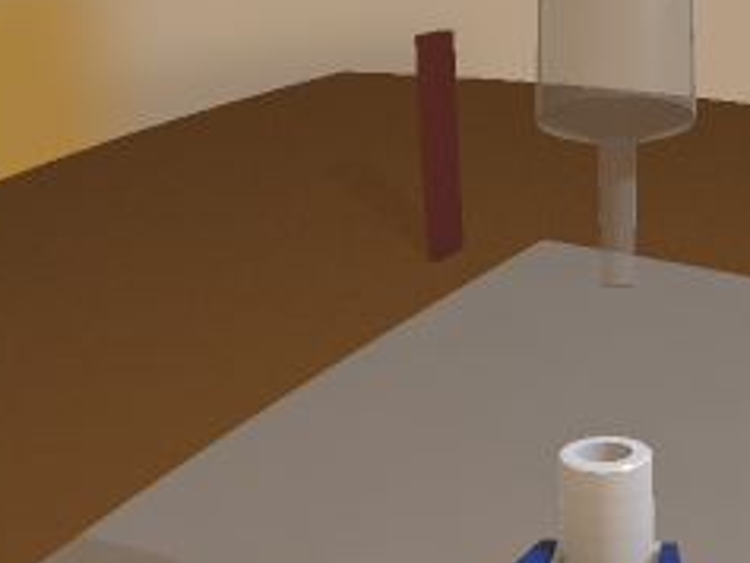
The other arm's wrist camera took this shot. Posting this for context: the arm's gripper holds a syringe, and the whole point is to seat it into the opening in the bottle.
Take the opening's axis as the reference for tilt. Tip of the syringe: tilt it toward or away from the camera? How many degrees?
Away, 17°

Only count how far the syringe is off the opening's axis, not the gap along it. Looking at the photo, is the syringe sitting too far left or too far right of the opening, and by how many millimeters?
Too far right, 2.7 mm
